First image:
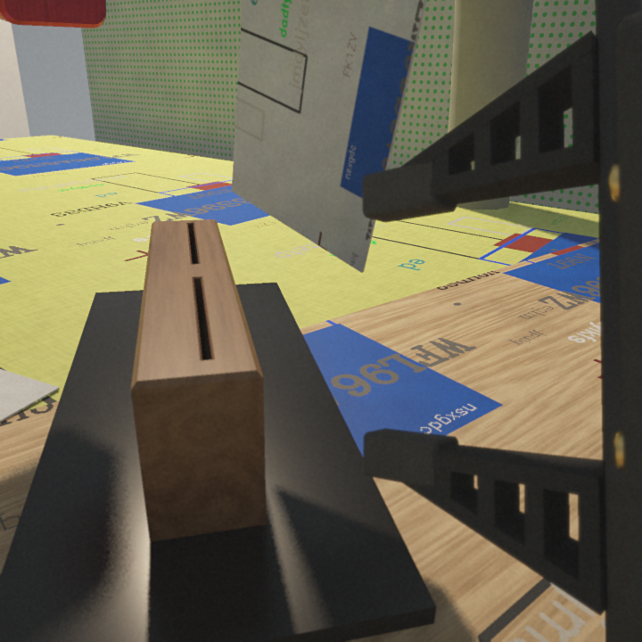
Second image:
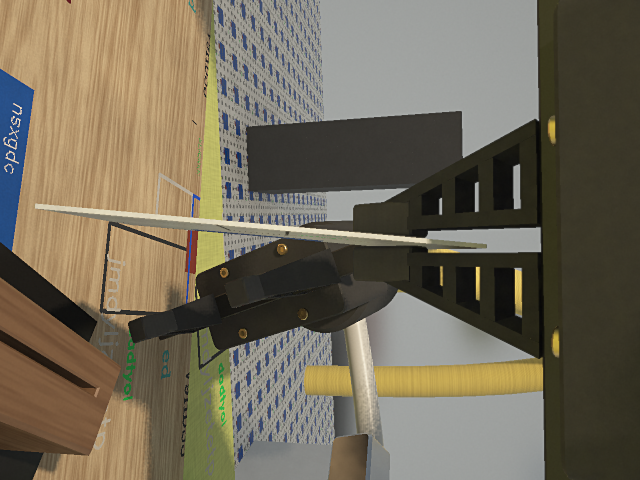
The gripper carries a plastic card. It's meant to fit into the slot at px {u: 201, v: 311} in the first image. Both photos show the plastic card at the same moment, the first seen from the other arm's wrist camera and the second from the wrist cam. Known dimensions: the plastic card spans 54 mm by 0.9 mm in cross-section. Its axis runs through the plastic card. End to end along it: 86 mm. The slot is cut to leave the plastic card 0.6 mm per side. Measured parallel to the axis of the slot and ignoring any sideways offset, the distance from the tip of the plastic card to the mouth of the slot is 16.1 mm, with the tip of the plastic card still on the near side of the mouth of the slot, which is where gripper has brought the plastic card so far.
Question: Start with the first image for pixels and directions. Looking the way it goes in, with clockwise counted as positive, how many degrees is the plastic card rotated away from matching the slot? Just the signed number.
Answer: -34
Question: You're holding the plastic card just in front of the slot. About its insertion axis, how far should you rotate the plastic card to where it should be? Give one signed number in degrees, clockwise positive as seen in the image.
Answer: +34°
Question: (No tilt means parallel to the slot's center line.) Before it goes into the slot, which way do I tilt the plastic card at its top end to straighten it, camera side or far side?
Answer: Far side
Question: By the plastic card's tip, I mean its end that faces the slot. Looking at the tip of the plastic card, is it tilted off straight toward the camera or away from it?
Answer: Away
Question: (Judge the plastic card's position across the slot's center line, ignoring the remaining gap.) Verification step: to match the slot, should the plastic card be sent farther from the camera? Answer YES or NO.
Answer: NO
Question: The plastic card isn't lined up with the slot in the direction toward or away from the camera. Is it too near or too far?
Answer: Too far
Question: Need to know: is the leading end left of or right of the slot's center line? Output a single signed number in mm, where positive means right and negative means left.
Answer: 25.4
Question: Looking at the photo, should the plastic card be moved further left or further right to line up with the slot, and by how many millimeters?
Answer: Further left, 25.4 mm
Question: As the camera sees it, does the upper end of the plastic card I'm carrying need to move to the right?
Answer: No
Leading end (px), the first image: [292, 229]
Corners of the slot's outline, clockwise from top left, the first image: [193, 277], [200, 277], [212, 358], [202, 358]
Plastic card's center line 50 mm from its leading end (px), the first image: [317, 43]
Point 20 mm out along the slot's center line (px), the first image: [196, 236]
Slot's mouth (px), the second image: [35, 355]
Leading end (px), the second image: [94, 216]
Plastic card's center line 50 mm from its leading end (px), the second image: [300, 235]
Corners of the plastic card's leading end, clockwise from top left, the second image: [38, 204], [129, 221], [129, 224], [37, 209]
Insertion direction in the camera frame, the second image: [-0.98, 0.02, 0.19]
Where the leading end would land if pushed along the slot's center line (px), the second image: [36, 219]
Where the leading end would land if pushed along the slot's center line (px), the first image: [292, 281]
